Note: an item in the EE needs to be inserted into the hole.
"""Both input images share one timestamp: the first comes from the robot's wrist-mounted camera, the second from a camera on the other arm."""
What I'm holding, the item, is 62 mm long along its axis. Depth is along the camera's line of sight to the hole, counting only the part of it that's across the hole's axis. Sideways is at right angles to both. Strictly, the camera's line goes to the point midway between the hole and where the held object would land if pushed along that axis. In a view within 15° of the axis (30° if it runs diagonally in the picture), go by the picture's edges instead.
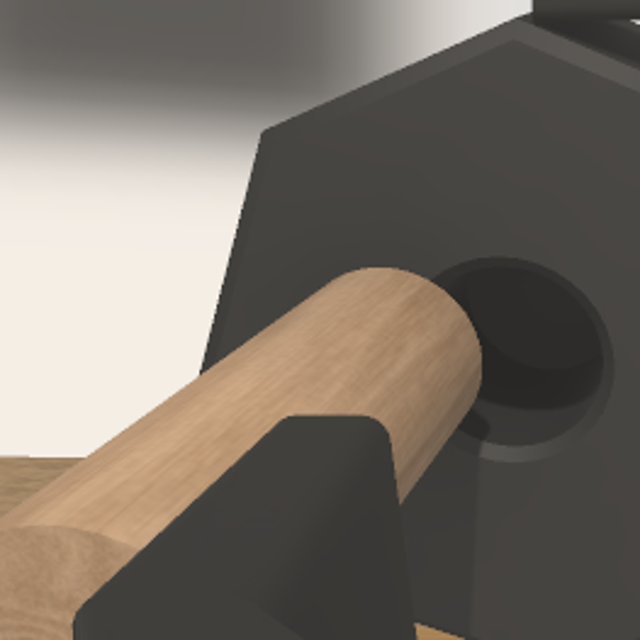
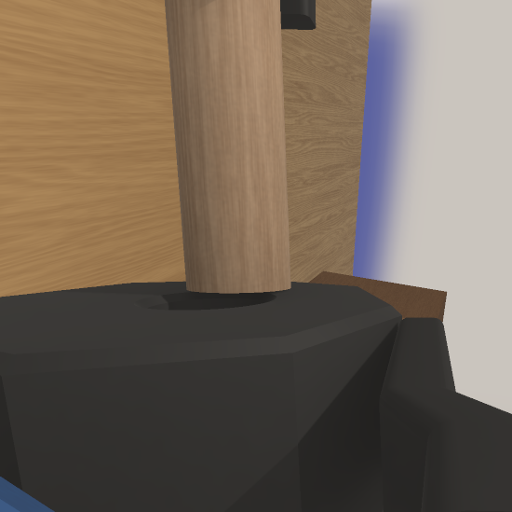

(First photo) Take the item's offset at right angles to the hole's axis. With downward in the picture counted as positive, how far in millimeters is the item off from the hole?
-0.8 mm
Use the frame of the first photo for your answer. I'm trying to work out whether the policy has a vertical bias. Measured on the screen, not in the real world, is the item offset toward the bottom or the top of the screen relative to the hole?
Top
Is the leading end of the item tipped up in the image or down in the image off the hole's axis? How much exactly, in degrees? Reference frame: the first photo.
0 deg
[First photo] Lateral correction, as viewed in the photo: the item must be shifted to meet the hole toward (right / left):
Right
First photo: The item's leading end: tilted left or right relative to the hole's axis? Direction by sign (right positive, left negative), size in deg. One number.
2
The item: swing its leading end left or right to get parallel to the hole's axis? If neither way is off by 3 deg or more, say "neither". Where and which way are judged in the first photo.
neither
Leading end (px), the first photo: (390, 357)
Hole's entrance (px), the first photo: (506, 362)
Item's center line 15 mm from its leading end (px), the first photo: (341, 406)
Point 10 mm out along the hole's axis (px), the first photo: (487, 394)
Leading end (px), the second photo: (240, 288)
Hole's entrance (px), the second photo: (209, 299)
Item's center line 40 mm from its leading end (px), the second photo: (227, 62)
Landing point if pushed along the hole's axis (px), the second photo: (240, 290)
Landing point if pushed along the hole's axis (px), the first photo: (391, 356)
